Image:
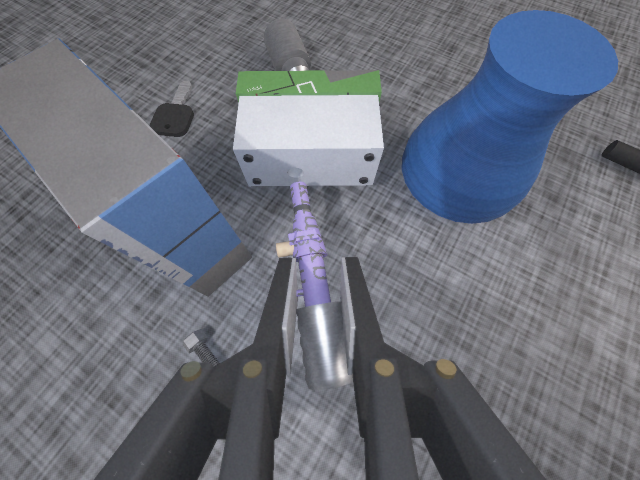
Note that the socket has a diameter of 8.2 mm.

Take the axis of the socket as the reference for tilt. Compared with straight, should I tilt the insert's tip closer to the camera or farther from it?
Farther from the camera.
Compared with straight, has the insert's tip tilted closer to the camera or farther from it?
Closer to the camera.
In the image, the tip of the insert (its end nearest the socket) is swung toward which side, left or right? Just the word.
left
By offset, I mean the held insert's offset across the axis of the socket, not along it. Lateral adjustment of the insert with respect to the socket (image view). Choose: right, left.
Left
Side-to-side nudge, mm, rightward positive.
-1.3 mm
